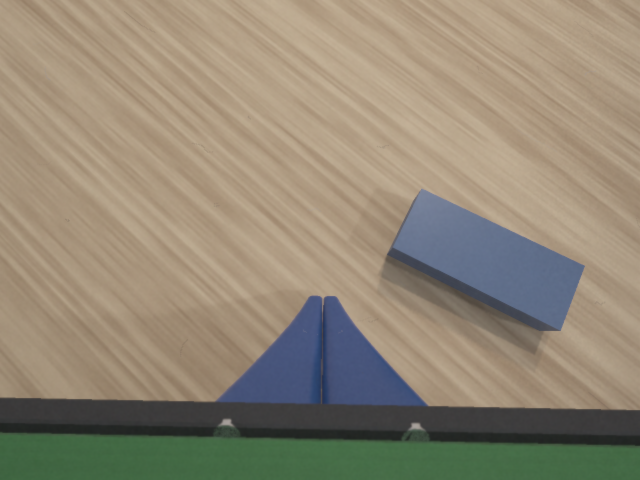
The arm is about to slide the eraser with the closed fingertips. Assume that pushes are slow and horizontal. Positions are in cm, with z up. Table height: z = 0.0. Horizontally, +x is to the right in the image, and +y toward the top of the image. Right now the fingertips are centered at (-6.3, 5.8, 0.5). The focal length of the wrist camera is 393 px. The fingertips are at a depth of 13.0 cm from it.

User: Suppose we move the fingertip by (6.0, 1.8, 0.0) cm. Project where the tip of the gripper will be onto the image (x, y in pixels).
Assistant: (498, 253)

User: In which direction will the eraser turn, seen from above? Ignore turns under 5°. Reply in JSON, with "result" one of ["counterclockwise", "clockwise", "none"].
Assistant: {"result": "clockwise"}
